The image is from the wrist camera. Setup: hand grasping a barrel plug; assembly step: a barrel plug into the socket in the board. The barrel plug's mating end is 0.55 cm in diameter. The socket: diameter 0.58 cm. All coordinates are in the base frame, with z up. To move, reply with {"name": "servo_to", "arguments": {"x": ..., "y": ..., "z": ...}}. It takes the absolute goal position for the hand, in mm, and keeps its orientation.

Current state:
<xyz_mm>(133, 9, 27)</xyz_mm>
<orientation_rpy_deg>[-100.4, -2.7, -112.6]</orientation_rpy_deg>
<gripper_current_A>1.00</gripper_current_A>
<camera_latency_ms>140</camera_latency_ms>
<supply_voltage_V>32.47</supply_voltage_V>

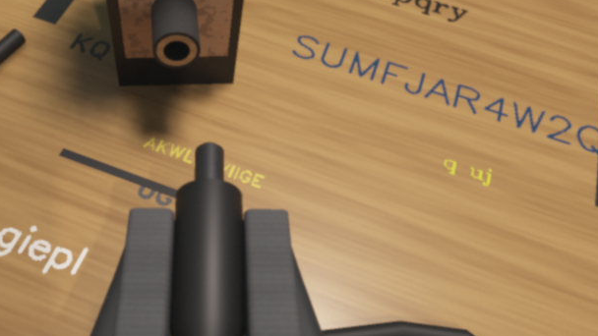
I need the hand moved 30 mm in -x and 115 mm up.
{"name": "servo_to", "arguments": {"x": 103, "y": 9, "z": 142}}
